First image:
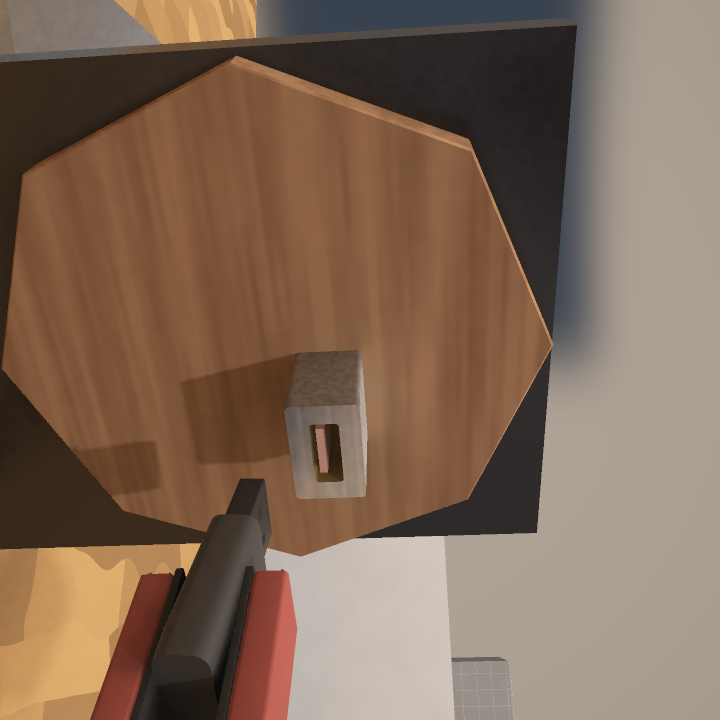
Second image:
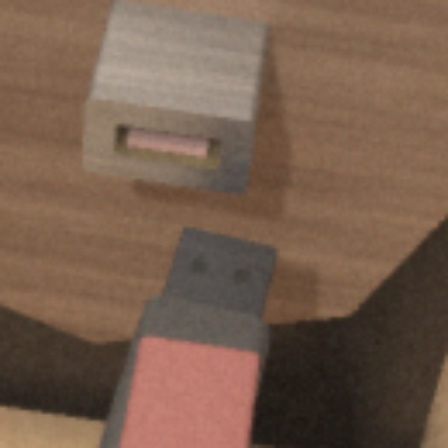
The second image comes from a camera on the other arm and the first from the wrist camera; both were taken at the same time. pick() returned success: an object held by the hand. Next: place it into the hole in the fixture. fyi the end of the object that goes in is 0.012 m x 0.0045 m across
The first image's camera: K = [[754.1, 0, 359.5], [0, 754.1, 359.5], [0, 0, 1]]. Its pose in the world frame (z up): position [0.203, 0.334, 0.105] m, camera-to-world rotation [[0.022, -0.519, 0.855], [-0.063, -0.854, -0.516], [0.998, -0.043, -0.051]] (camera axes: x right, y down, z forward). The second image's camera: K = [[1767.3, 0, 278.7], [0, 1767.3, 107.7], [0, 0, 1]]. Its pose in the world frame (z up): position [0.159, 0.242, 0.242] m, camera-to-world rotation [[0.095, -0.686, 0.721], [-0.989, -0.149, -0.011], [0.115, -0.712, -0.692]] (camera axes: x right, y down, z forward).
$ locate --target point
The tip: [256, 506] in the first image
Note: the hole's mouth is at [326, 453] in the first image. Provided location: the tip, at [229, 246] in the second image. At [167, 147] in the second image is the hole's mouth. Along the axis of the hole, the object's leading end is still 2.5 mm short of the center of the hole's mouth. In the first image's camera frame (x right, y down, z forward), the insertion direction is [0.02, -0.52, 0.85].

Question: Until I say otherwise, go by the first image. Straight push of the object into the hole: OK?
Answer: Not yet. Tilt the object's rear end 5° right and 5° away from the camera, pivoting on its tip. Move the object 11 mm right and 12 mm towards the camera. Then slide it straight in.
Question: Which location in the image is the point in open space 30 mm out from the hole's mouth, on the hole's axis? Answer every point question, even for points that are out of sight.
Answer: [313, 588]
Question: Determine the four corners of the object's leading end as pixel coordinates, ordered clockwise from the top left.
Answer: [239, 477], [265, 477], [272, 533], [248, 533]
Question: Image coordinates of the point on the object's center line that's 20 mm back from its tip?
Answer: [227, 584]
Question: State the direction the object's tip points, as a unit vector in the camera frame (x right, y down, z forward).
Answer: [0.10, -0.43, 0.90]
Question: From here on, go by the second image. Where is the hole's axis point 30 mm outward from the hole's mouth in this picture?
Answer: [127, 343]
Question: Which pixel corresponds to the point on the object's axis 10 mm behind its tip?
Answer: [211, 310]
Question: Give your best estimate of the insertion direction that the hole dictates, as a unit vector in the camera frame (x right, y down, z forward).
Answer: [0.10, -0.69, 0.72]
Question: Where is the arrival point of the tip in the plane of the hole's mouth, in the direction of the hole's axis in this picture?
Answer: [232, 231]
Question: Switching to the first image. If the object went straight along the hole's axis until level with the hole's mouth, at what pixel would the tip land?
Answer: [258, 496]
